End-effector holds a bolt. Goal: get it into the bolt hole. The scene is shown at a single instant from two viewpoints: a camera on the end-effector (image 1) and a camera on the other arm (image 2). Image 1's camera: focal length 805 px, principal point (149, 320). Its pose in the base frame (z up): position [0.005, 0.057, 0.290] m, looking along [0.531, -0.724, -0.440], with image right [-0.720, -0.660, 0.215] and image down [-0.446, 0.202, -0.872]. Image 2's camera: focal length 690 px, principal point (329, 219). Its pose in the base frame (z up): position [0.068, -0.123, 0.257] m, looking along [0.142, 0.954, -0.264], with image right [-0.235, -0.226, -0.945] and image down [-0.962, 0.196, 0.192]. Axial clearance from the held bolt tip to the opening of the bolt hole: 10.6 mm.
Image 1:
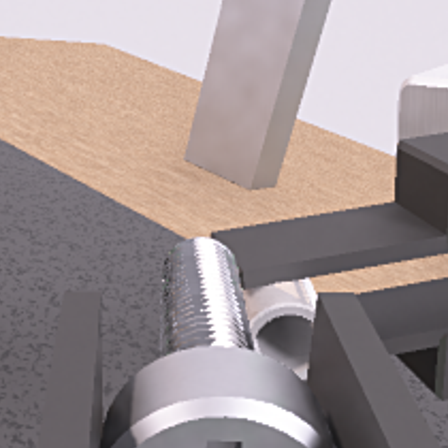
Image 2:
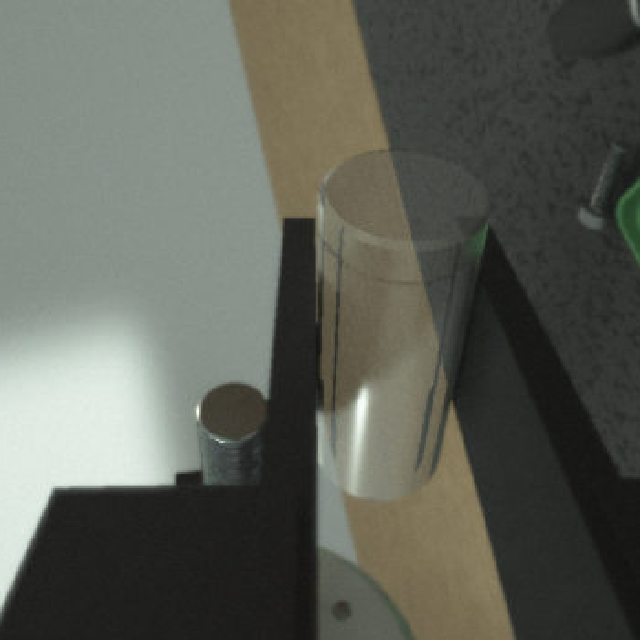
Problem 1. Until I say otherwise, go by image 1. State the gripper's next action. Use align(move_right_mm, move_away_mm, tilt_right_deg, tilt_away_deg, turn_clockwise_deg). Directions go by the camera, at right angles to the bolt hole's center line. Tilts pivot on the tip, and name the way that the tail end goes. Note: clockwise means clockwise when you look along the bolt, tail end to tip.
align(9.5, 19.9, 1, 2, 0)
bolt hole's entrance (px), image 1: (287, 345)
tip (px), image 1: (199, 271)
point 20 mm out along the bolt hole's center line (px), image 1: (310, 416)
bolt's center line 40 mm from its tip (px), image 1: (212, 431)
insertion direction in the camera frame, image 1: [0.00, -0.44, 0.90]
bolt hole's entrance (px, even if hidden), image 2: (376, 444)
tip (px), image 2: (233, 409)
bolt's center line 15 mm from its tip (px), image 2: (235, 470)
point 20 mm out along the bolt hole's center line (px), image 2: (366, 536)
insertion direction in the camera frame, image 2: [0.02, -0.79, -0.61]
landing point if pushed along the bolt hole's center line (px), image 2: (228, 356)
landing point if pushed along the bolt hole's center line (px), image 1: (195, 242)
